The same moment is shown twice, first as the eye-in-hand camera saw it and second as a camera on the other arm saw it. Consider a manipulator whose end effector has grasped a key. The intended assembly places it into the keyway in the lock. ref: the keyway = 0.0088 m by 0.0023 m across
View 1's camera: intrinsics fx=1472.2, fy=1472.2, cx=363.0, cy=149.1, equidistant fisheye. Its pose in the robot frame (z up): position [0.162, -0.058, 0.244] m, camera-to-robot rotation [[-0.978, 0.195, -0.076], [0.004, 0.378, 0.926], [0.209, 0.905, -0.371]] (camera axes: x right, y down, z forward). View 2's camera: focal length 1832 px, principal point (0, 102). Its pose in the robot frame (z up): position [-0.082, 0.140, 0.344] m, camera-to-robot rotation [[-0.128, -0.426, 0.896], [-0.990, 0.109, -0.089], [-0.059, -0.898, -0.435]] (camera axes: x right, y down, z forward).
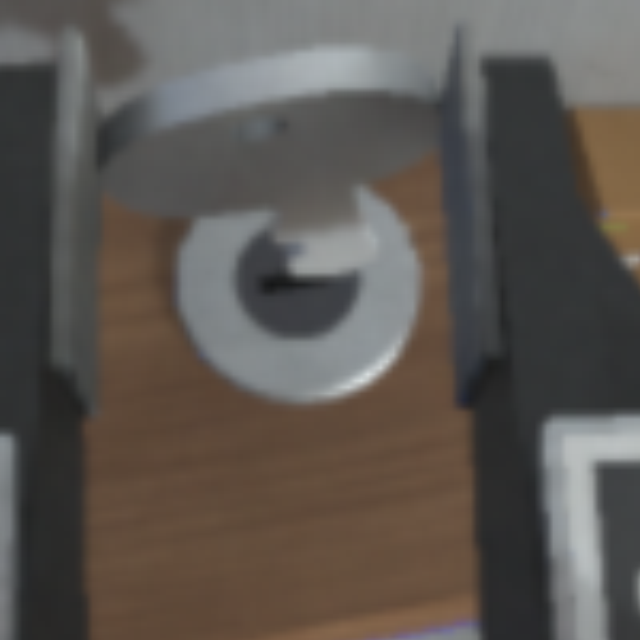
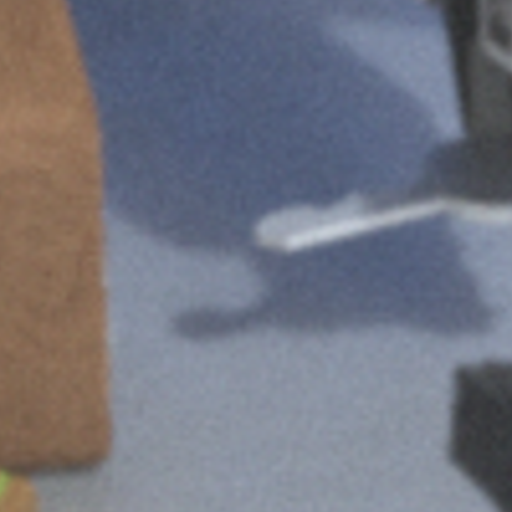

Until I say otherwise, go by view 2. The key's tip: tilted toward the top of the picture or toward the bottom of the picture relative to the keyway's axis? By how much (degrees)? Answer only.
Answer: down, 8°

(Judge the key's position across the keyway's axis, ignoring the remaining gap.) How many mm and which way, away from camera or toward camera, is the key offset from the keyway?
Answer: 5.5 mm toward the camera.

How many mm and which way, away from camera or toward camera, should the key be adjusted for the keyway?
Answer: 5.5 mm away from the camera.

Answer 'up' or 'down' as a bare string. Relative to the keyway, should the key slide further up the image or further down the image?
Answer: down

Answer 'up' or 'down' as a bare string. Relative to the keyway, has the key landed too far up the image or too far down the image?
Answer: up

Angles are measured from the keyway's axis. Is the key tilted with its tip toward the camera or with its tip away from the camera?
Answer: It's tilted 6° with its tip toward the camera.

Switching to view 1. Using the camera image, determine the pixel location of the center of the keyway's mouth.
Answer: (297, 279)

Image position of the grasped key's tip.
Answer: (335, 264)

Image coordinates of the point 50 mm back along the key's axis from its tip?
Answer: (249, 98)

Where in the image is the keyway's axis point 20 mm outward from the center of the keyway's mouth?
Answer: (299, 218)

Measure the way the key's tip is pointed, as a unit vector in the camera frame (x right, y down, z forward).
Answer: [0.09, 0.29, 0.95]

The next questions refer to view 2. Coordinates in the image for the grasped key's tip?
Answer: (257, 235)

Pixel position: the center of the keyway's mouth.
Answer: (100, 280)

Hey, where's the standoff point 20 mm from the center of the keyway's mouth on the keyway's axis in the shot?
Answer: (227, 269)

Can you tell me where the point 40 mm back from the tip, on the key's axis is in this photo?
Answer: (497, 176)

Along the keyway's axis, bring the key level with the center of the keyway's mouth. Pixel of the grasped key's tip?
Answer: (100, 249)

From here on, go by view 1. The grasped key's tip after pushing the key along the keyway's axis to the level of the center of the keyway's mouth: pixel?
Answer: (328, 333)
